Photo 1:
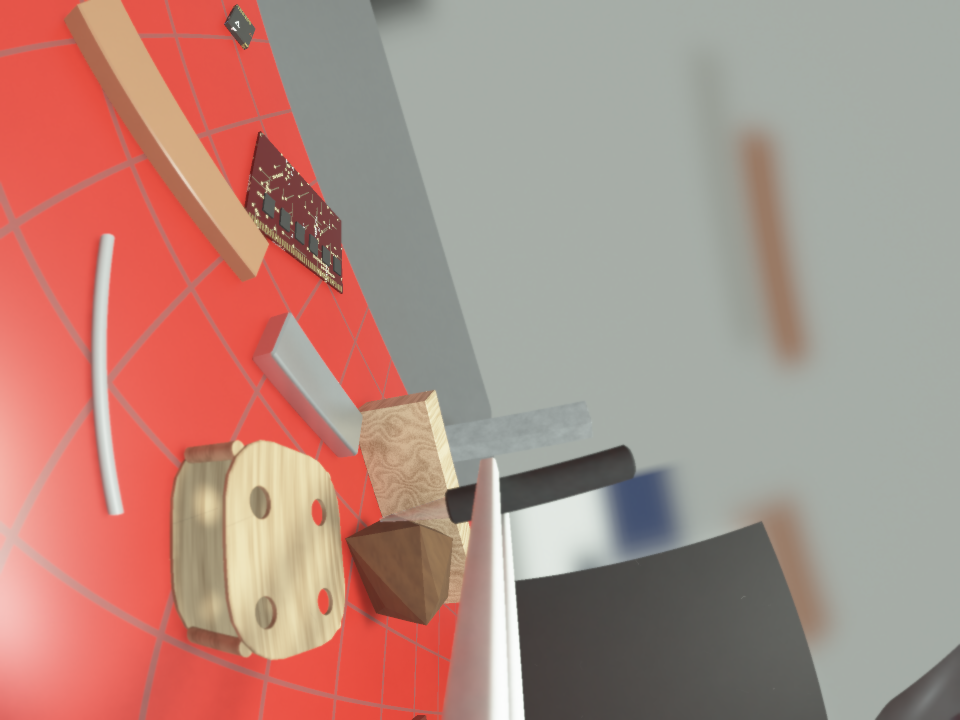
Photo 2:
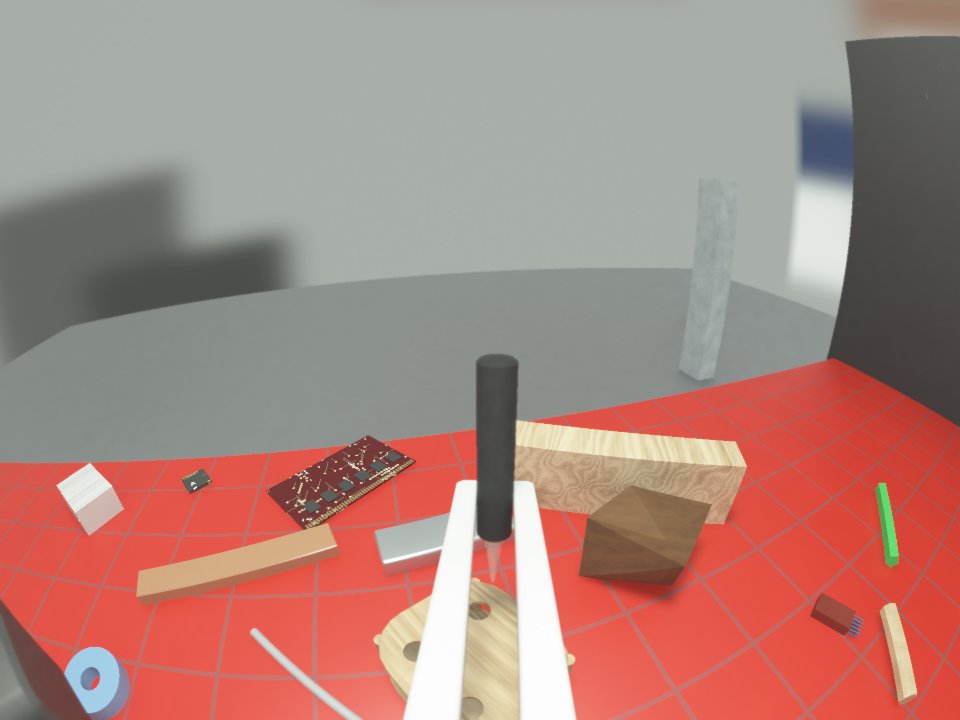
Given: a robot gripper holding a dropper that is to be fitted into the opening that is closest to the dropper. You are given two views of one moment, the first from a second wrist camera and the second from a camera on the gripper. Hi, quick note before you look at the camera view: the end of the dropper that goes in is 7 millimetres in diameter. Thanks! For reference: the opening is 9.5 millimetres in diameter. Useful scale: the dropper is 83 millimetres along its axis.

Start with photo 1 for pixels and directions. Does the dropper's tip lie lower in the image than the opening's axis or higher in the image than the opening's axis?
Lower
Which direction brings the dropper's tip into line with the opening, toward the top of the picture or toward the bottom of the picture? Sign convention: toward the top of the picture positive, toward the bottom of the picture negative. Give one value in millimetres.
4
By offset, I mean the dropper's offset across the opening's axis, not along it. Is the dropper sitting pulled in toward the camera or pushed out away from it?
Pushed out away from the camera, 4 mm.
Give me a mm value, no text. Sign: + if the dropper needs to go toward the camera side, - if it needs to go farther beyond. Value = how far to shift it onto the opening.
4
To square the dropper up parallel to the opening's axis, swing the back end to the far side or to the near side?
Near side
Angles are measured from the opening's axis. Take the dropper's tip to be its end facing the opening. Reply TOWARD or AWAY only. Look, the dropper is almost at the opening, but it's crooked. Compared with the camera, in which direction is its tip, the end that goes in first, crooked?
TOWARD
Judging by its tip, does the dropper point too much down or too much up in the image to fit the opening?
down
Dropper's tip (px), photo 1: [380, 519]
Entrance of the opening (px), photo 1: [319, 512]
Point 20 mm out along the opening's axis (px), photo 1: [371, 509]
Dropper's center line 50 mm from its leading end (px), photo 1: [532, 488]
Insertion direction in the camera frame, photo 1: [-0.97, 0.19, 0.12]
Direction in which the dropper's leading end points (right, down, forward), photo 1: [-0.97, 0.23, 0.00]
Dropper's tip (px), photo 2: [493, 580]
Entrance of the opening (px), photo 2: [478, 610]
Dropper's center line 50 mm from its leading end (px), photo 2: [495, 464]
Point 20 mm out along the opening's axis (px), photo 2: [478, 582]
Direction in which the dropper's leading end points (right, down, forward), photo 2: [0.00, 0.97, 0.26]
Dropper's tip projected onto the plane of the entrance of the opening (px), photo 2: [492, 610]
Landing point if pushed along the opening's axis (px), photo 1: [326, 522]
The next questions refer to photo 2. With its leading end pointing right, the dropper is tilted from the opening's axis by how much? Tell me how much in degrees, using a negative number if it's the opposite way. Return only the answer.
-1
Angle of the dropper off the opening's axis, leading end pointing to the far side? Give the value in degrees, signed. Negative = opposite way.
-7
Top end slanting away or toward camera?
away
